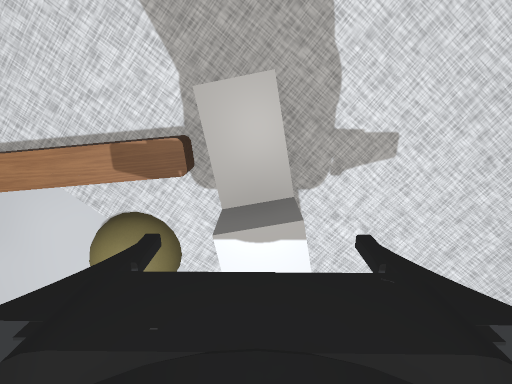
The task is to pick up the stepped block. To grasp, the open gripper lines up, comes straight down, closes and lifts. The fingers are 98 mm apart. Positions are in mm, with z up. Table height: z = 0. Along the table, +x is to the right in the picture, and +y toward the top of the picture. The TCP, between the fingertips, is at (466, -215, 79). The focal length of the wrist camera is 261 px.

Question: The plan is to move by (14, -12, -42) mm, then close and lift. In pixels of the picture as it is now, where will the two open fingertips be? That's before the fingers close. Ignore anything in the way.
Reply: (205, 226) and (351, 227)

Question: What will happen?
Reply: It's held firmly, and lifts cleanly.
